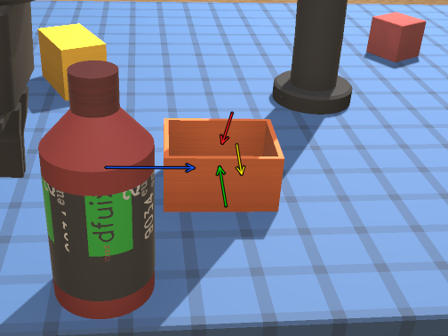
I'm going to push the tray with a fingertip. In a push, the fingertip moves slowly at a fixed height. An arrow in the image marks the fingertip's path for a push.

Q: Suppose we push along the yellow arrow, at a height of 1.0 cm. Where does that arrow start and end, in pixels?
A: From (236, 144) to (241, 174)

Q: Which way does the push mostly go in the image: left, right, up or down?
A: down

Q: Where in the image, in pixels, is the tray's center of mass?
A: (218, 168)

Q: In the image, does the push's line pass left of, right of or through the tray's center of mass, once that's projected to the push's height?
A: Right of it

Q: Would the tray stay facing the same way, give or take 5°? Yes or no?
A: No
